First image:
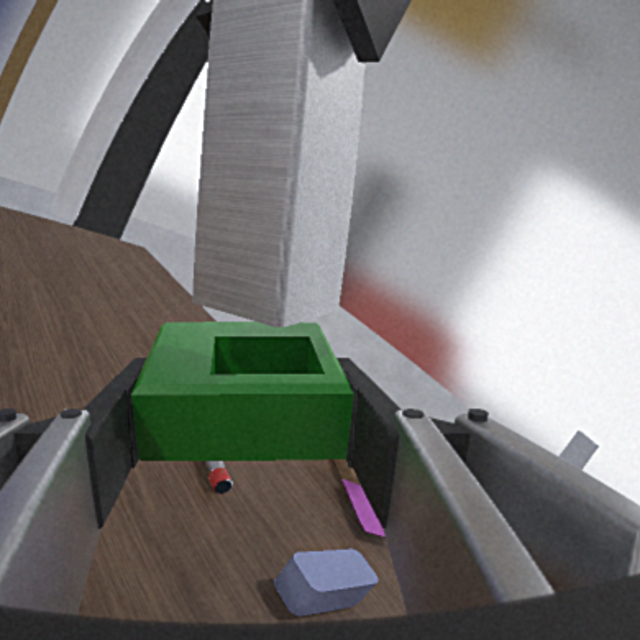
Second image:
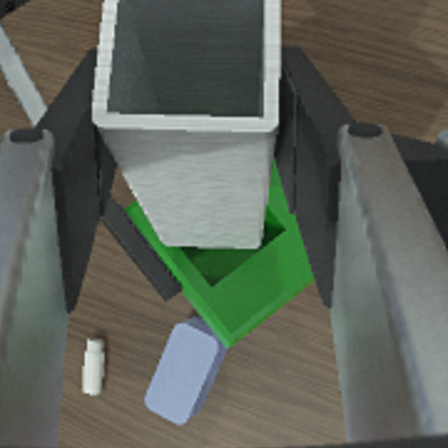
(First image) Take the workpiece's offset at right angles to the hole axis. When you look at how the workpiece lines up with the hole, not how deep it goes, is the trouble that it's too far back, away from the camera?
No
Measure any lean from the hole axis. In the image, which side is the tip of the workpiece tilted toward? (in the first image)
Left
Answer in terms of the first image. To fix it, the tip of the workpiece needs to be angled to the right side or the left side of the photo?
It needs to be angled to the right side.
